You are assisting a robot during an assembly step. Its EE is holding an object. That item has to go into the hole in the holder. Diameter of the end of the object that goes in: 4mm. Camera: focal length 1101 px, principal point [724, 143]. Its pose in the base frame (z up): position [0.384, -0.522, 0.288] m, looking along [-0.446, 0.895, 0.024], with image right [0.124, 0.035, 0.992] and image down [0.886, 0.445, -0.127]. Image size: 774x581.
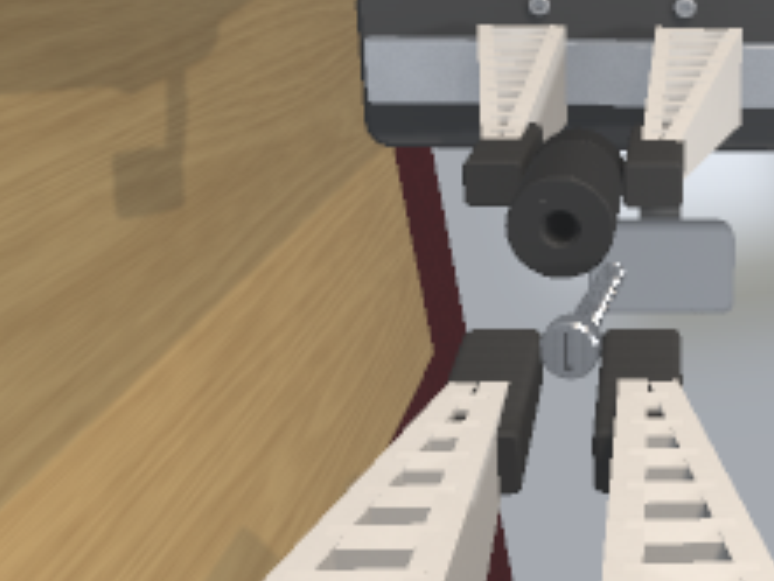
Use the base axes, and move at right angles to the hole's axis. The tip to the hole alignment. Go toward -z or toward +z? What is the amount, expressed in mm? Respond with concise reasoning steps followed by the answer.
Move to the right ≈ -9.3 mm, along [0.30, 0.23, 0.93]
Move away from the viewer ≈ -4.7 mm, along [0.67, 0.64, -0.38]
z: -9.3 × 0.93 + -4.7 × -0.38 = -6.9 mm
Answer: 6.9 mm -z

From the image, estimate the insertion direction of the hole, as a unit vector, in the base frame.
[-0.68, 0.73, 0.04]

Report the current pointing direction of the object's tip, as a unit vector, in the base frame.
[-0.61, 0.78, 0.14]

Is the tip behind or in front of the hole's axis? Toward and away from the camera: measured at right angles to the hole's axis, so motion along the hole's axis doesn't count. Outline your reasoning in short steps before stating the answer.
Tip at [613, 273], hole at [559, 229]
Gap along the axis ≈ 0.4 mm
Pushed straight in, it lands at [613, 272]
Its miss has a component of 29.6 px away from the viewer
Scale that way ≈ 6.28 px/mm
Offset = 29.6 / 6.28 = 4.7 mm
Answer: behind

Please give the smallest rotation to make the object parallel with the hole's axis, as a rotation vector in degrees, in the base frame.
[-4, -4, 5]
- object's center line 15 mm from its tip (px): [592, 310]
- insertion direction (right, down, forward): [-0.02, -0.28, 0.96]
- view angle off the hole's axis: 22 deg
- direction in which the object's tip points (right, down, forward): [0.09, -0.22, 0.97]
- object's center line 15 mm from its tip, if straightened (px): [604, 317]
